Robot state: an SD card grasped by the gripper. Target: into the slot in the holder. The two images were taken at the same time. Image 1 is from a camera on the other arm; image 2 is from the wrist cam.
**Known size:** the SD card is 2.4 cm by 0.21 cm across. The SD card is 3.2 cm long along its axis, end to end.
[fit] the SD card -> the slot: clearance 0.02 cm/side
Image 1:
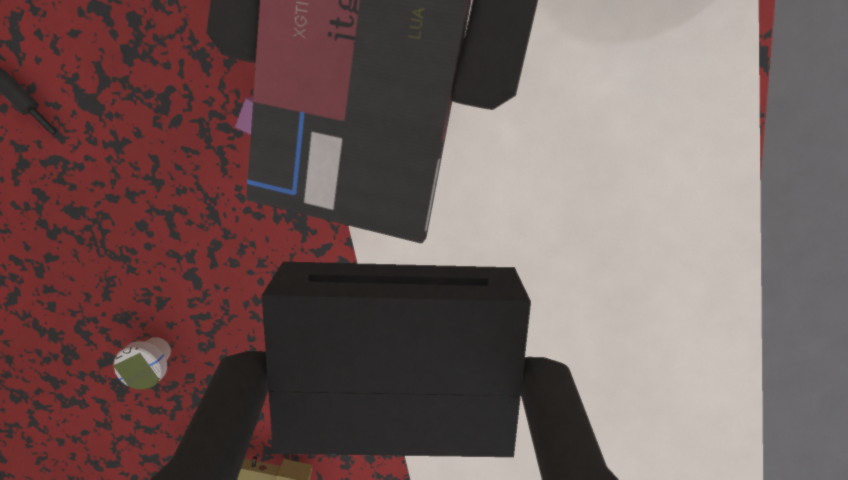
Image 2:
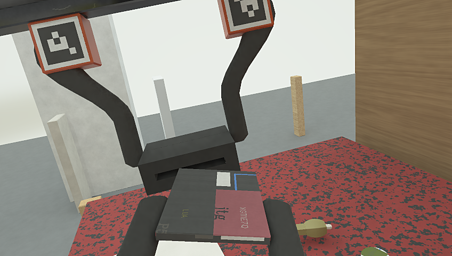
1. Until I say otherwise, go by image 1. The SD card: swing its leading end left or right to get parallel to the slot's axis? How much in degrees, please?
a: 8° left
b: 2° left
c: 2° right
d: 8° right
d

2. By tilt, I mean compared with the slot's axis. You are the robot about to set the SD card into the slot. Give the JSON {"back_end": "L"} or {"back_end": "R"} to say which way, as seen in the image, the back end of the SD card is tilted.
{"back_end": "R"}
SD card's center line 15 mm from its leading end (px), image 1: (350, 101)
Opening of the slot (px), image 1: (398, 280)
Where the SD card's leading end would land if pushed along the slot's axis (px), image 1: (336, 278)

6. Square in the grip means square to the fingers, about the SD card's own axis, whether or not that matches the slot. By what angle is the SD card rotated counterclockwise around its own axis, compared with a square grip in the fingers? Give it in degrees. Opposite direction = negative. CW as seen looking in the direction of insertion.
-1
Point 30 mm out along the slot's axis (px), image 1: (403, 40)
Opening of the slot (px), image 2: (190, 168)
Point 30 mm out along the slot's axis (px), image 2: (193, 217)
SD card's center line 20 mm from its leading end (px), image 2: (215, 207)
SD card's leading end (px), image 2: (217, 172)
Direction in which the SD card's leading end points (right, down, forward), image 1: [-0.17, 0.93, 0.32]

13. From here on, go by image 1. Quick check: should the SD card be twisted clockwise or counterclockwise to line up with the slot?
counterclockwise

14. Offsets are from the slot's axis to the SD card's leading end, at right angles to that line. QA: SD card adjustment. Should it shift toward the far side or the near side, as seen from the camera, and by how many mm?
Near side, 0.8 mm

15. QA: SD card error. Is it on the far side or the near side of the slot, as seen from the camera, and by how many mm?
Far side, 0.8 mm
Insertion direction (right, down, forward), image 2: [-0.14, -0.25, 0.96]
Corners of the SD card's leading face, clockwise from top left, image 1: (246, 200), (254, 197), (426, 239), (422, 244)
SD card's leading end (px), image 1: (334, 220)
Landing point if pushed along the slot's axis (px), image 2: (214, 163)
